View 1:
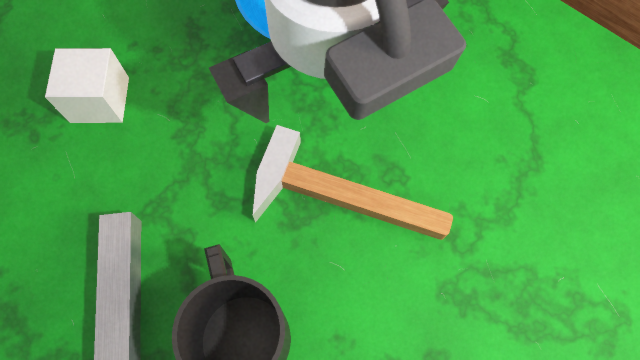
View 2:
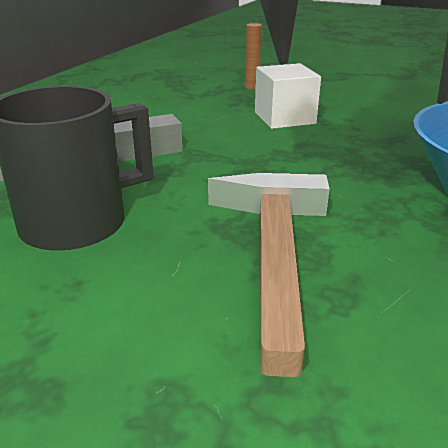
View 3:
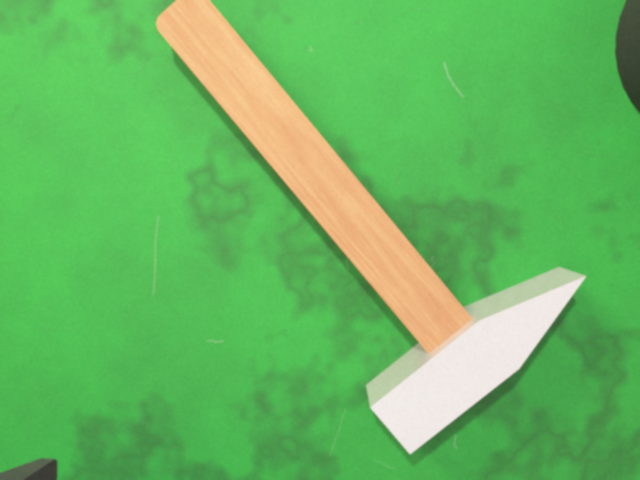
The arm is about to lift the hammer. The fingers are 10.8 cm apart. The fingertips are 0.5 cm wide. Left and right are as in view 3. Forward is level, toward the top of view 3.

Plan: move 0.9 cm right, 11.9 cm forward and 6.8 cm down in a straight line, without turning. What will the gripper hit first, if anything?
Nothing
